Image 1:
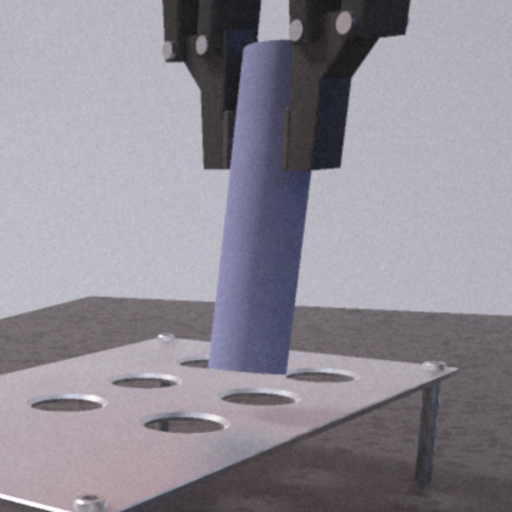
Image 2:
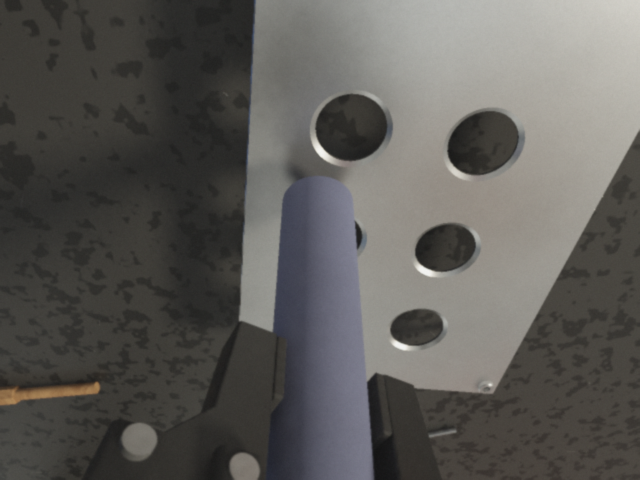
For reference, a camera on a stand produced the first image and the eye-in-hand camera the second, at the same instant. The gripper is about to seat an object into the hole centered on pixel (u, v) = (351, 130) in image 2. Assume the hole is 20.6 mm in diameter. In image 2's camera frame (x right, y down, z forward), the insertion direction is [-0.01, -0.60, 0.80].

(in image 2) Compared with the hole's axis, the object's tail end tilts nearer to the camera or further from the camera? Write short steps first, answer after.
Tip at [317, 203]
50 mm back along its center line: [317, 359]
If it were straight, that would be at [320, 337]
The difference has a component of 25.1 px further from the camera
At about 3.22 px/mm, that's 25.1 / 3.22 = 7.8 mm
Its tail end leans asin(7.8 / 50) = 9° that way, so its tip points nearer to the camera
Answer: Further

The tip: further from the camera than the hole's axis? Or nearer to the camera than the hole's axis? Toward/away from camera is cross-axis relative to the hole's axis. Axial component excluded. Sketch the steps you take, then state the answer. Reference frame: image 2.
Image 2: tip at [317, 203], hole at [351, 130]
Image 1: tip at [246, 370], hole at [184, 422]
Let g be the gap along the axis, d the offset away from image 2's camera, and s the offset to the right in image 2
s ≈ -11.1 mm
In image 2 it looks 18.5 mm out along the axis: 0.42 g + 0.9 d + 0.08 s = 18.5
In image 1 it looks 14.0 mm out along the axis: 0.97 g + 0.22 d + 0.08 s = 14.0
Solving: g = 11.7 mm, d = 16.1 mm
Answer: Further
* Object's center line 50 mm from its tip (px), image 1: [269, 176]
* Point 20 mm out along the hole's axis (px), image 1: [186, 346]
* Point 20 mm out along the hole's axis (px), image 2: [356, 164]
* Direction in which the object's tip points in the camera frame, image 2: [0.00, -0.72, 0.70]
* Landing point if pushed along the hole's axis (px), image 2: [317, 183]
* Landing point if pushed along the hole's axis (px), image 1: [244, 413]

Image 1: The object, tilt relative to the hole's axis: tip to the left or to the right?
Left

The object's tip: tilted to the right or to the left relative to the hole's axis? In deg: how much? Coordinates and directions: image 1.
Left, 4 deg

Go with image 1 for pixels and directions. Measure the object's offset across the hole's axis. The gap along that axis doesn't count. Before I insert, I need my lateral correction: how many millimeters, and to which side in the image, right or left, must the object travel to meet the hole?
15.5 mm, left
